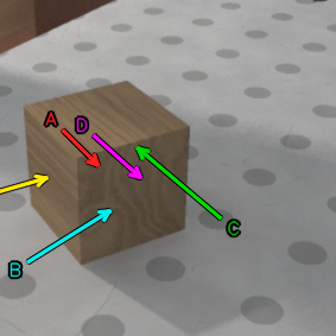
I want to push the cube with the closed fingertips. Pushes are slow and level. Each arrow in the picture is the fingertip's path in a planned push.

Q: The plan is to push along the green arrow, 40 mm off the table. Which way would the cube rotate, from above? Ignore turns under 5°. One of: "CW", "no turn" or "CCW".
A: CCW
